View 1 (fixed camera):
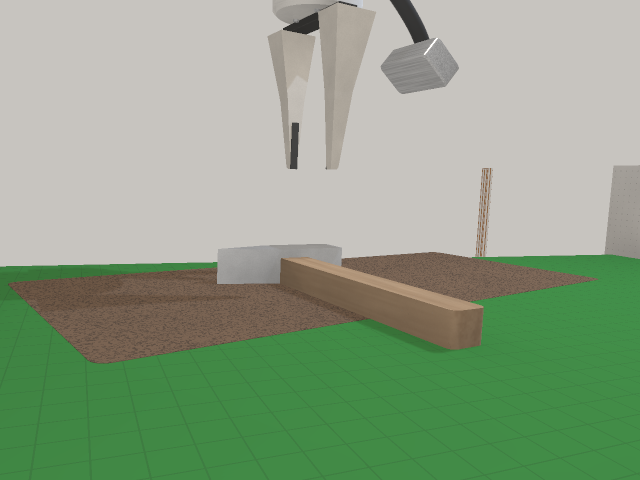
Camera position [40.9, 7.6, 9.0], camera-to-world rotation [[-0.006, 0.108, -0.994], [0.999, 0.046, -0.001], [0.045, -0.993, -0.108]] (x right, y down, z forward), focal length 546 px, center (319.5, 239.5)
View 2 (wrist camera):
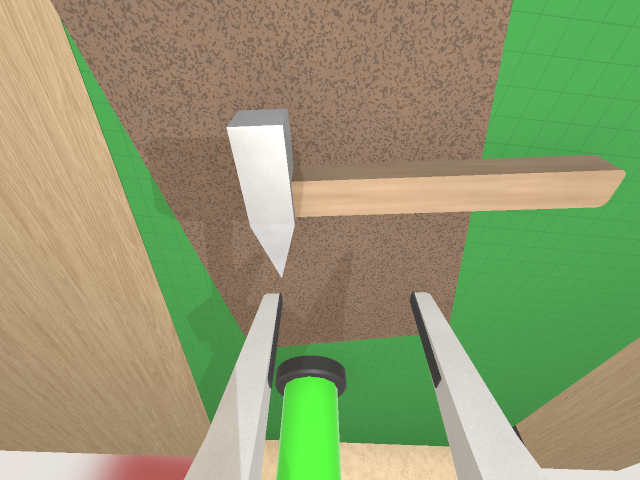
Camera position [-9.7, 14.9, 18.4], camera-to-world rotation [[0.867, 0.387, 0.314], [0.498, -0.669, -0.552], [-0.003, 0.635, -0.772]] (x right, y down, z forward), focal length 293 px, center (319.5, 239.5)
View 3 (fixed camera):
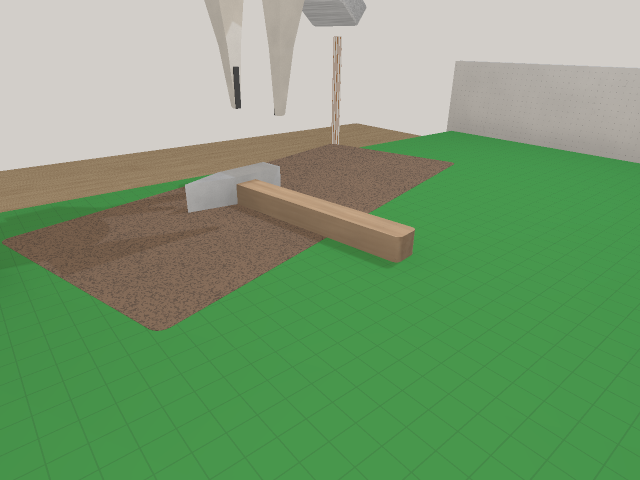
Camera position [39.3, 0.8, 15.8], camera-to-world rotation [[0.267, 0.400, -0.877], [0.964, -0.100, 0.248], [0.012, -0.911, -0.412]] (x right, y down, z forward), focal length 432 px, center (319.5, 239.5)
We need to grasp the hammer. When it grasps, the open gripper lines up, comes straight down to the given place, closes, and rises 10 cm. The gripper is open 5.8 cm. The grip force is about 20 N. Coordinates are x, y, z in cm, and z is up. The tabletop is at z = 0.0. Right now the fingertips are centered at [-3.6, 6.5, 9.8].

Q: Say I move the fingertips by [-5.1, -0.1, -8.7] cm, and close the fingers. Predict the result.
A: It's held firmly, and lifts cleanly.

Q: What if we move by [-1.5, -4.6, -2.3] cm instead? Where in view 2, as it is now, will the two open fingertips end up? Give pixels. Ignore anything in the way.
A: [229, 301] and [329, 300]

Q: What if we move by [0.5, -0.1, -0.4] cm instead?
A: [291, 295] and [415, 294]

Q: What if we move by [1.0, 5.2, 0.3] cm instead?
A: [369, 232] and [532, 230]

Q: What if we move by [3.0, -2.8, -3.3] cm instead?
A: [312, 295] and [405, 295]
